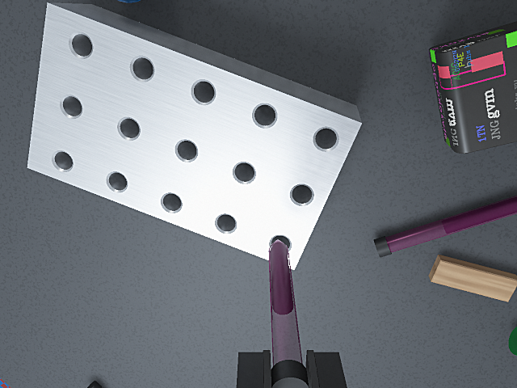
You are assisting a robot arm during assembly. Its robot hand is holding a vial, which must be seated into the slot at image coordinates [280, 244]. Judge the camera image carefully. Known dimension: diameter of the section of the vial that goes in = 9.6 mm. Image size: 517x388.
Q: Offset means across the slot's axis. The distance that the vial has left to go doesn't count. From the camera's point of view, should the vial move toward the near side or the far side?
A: Toward the far side.

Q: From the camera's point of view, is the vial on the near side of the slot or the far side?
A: The near side.

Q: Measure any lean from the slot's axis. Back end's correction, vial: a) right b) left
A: b

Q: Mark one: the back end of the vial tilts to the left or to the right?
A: right
